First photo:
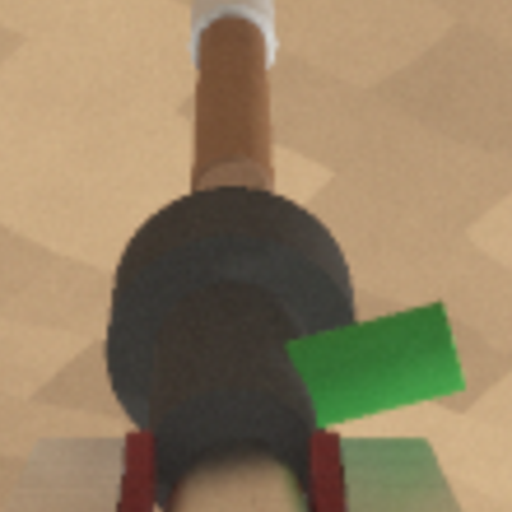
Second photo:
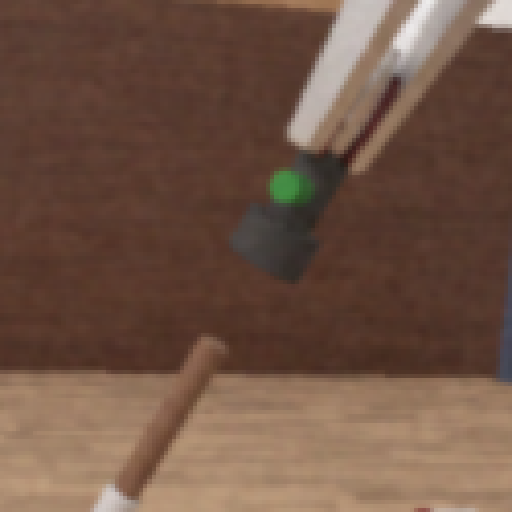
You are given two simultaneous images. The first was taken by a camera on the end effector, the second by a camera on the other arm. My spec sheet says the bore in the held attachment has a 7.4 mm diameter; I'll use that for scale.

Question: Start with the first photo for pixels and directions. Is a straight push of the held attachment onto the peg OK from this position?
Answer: Yes. It's lined up and straight, so slide it straight on.

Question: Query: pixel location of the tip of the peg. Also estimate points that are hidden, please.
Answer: [232, 196]

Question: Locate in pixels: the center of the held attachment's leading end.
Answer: [232, 297]

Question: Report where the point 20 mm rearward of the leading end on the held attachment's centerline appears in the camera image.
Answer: [232, 424]

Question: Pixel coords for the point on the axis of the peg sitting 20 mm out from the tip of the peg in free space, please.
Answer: [232, 294]

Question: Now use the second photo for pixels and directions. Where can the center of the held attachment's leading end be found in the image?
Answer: [263, 263]

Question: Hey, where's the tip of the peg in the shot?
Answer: [215, 343]

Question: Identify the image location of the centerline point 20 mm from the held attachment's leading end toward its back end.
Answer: [313, 179]

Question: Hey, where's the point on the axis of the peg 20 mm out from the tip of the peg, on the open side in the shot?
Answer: [262, 265]

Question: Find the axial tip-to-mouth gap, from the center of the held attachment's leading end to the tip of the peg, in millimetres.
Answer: 20.5

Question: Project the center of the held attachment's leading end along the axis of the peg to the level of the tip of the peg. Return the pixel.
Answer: [215, 343]

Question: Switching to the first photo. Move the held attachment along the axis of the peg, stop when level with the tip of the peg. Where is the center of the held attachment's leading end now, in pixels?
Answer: [232, 196]
